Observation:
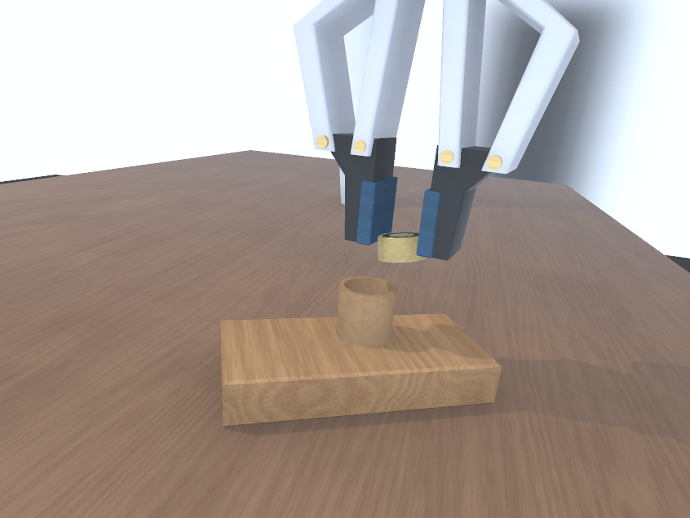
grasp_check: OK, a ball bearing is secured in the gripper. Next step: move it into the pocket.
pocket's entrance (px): [368, 286]
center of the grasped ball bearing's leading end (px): [402, 258]
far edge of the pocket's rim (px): [369, 278]
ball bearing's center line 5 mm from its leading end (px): [401, 245]
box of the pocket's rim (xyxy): [344, 278, 392, 294]
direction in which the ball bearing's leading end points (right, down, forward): [0.05, 0.97, 0.22]
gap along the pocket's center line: 12.9 mm
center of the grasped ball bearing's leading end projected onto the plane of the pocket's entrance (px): [398, 289]

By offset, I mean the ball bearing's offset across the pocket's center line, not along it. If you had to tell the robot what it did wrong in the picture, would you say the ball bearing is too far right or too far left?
I'd say it's too far right.

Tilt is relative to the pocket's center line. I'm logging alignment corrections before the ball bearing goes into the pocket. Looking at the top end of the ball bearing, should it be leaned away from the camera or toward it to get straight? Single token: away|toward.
toward
